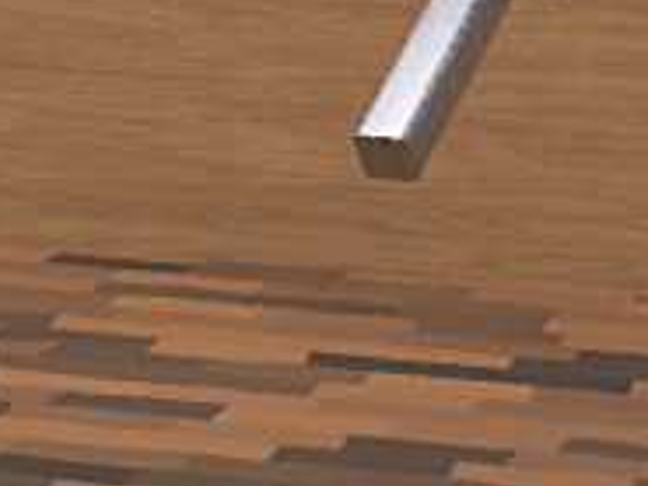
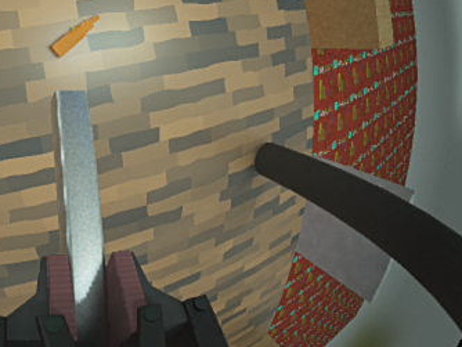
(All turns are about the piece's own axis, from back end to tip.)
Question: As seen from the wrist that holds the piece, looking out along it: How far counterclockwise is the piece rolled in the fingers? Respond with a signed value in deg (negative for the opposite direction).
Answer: -4
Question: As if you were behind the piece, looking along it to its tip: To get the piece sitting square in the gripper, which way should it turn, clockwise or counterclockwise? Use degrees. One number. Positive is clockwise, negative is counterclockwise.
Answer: -4
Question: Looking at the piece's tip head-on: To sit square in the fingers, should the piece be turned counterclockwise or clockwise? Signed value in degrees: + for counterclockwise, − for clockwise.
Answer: -4
